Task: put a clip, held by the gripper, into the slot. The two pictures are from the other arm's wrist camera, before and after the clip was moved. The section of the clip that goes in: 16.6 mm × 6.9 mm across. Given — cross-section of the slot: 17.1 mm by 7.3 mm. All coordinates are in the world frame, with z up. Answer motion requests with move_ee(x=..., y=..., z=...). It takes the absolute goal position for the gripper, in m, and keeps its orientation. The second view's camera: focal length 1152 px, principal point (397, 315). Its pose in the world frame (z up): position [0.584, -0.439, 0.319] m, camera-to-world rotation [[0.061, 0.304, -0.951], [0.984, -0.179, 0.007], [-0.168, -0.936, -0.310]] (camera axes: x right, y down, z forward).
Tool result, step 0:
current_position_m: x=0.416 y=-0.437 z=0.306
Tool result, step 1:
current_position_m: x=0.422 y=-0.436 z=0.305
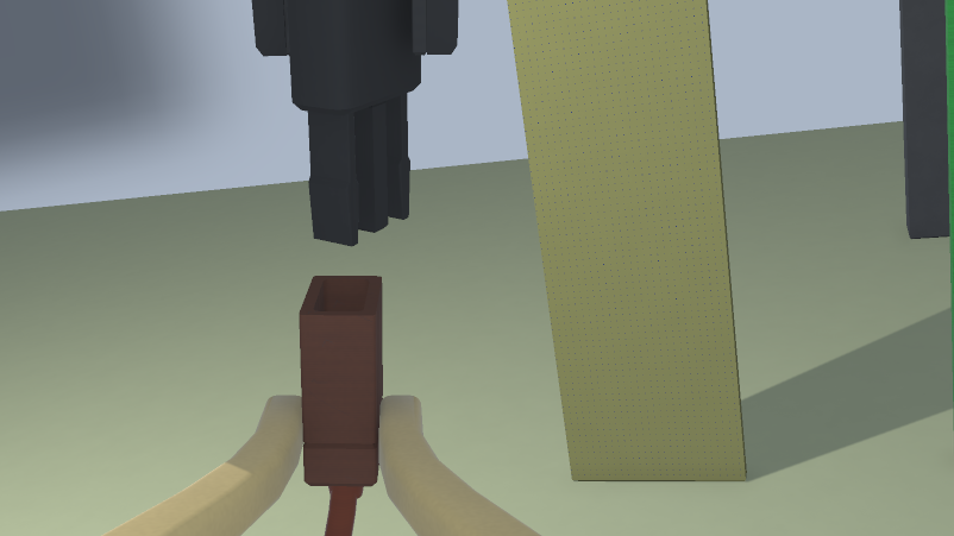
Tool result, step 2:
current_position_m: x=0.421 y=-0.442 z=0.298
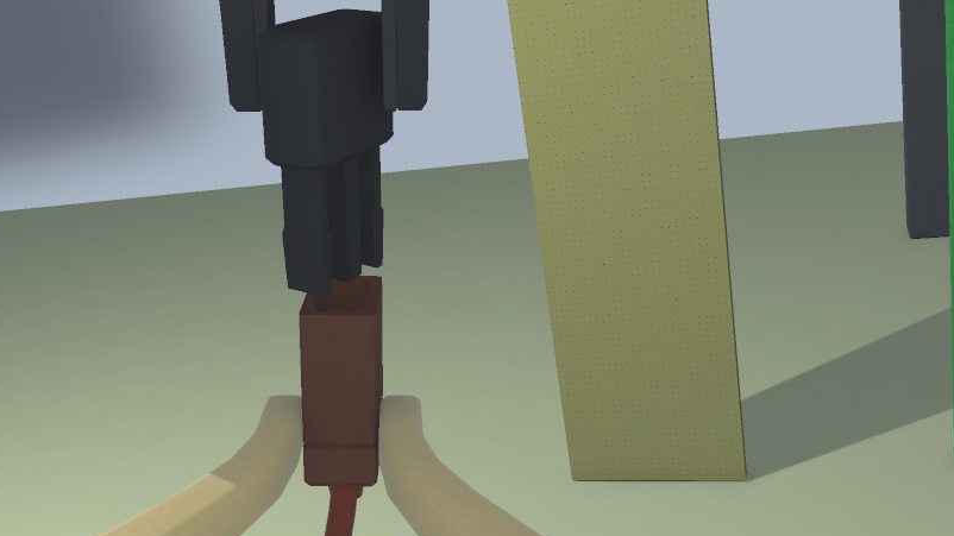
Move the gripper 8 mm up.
move_ee(x=0.421, y=-0.442, z=0.306)
